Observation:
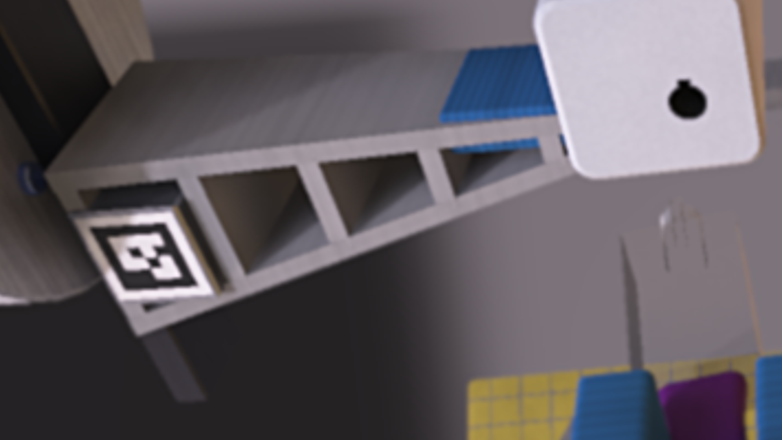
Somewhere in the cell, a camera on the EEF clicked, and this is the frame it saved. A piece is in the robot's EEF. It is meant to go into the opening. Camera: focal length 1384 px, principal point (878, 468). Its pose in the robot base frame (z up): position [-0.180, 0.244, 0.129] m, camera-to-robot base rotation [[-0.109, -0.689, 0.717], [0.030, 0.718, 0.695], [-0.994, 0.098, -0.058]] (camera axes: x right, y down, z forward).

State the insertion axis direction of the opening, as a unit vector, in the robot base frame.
[1.00, 0.00, -0.04]
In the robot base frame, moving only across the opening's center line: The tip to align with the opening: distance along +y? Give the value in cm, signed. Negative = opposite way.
0.19
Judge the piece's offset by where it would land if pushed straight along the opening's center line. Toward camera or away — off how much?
1.9 mm toward the camera.
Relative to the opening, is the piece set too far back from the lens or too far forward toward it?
Too far forward toward the lens, 1.9 mm.
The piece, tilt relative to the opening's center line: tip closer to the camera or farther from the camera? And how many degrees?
1 degree farther
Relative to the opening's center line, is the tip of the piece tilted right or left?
Left
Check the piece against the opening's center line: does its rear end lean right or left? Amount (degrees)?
6 degrees right
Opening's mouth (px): (687, 102)
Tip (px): (681, 220)
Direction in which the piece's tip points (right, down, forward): [-0.17, -0.68, 0.71]
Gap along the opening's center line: 2.98 cm
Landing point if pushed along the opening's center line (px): (688, 89)
